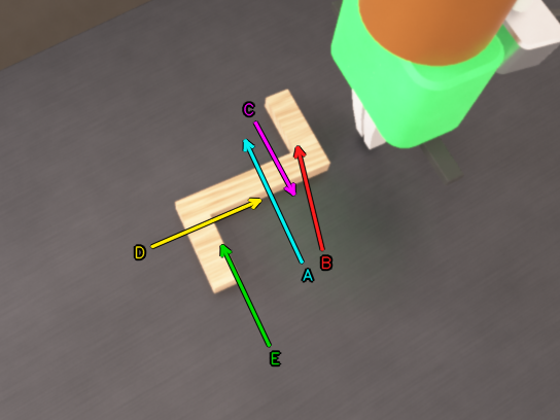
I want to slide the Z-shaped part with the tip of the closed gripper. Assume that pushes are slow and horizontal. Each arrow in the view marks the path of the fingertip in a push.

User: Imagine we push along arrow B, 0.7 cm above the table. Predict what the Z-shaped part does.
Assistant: It slides, and turns counterclockwise by about 20° (seen from above).
